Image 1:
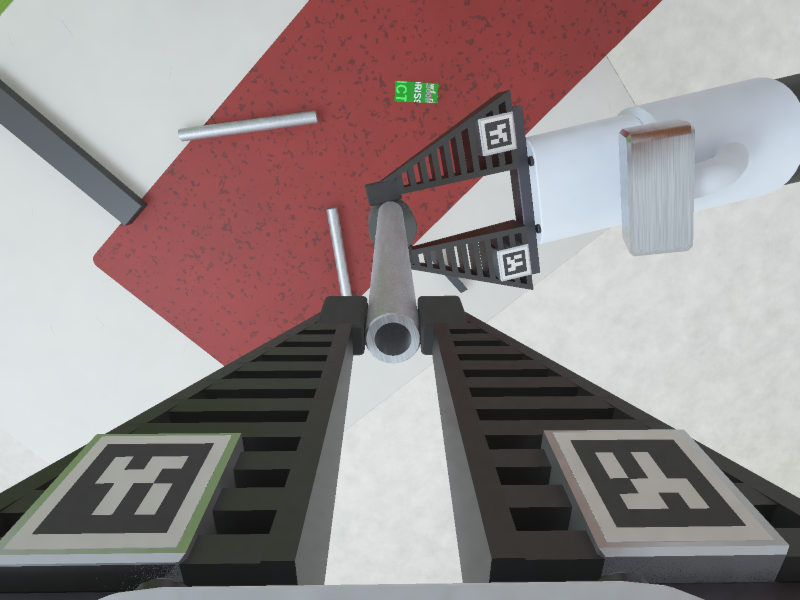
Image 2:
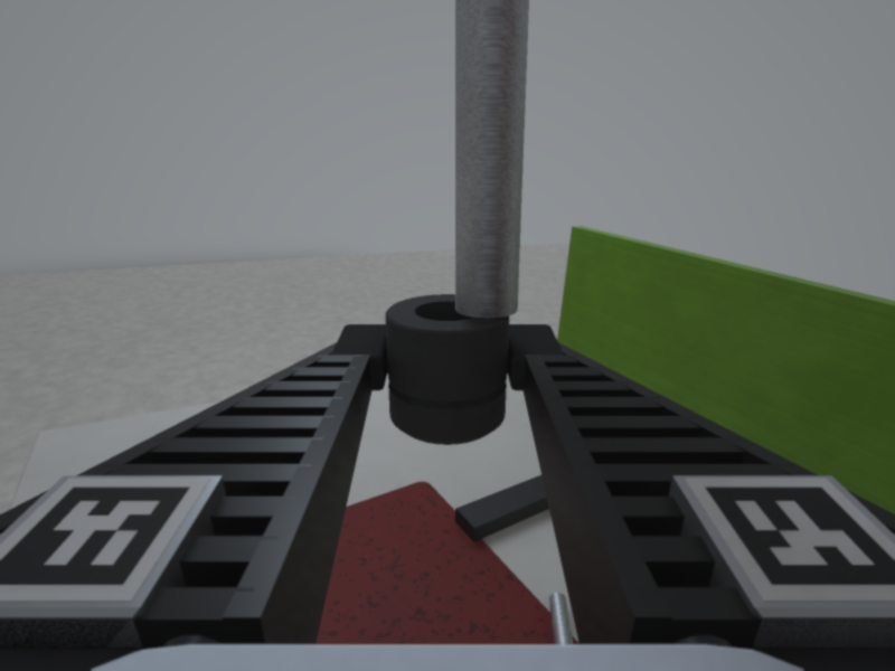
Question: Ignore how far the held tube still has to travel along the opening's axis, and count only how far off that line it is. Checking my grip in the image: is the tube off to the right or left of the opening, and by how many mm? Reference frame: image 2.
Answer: Right, 7.6 mm
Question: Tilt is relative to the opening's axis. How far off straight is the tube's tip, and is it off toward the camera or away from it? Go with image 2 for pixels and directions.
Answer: 2°, toward the camera
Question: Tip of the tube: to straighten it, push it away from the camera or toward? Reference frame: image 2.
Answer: Away
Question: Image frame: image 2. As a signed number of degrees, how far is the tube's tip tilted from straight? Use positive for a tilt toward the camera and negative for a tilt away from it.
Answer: +2°
